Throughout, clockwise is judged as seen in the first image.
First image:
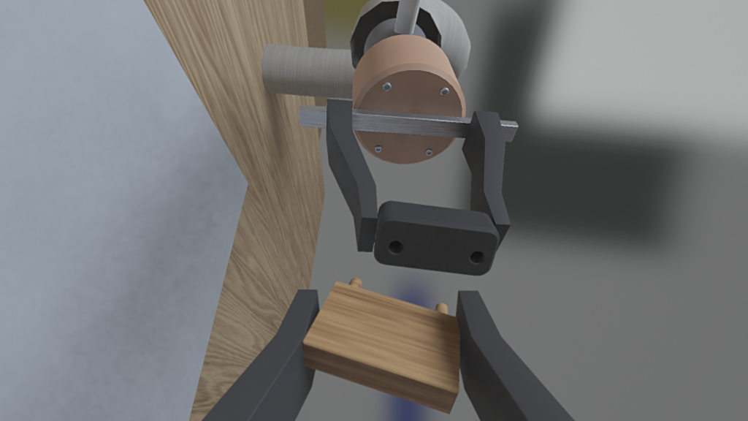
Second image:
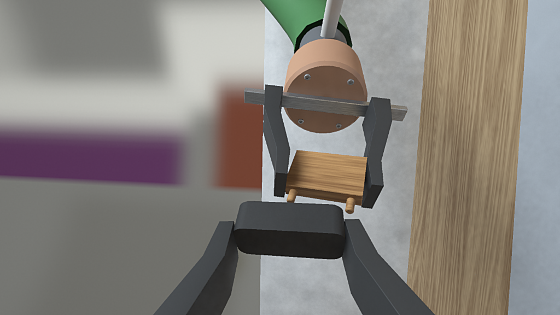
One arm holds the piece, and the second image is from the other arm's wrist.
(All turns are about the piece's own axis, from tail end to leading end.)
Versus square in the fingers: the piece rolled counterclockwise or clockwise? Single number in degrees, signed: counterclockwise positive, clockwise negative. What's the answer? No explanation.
-12
